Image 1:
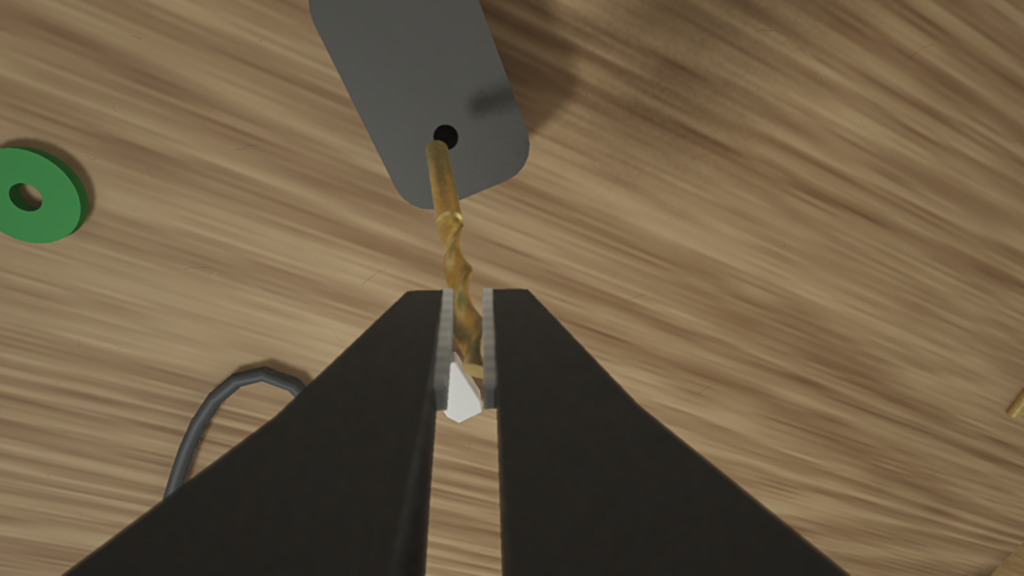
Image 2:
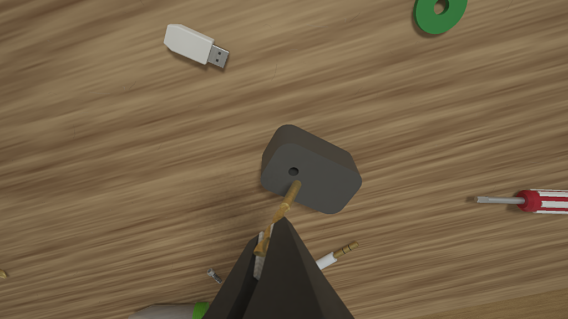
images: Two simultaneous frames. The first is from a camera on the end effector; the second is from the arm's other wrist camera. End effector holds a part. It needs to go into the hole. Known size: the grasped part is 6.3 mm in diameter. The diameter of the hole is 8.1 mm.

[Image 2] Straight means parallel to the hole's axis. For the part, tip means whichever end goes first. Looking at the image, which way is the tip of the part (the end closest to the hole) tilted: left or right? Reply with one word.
right

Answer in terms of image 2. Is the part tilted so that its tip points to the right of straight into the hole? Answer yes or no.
yes

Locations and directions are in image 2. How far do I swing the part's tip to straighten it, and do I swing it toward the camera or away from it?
14°, toward the camera

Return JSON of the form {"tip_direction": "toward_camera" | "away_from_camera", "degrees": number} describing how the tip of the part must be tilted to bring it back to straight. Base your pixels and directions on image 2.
{"tip_direction": "toward_camera", "degrees": 14}

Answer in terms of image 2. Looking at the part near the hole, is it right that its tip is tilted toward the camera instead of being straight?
No

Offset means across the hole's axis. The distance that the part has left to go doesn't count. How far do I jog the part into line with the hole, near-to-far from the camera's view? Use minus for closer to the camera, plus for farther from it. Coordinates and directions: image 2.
+2.3 mm

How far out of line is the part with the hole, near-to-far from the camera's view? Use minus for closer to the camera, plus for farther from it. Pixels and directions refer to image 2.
-2.3 mm

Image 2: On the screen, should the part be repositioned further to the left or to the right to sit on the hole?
It should be repositioned further to the left.

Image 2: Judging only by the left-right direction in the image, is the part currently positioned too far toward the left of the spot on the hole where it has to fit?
No
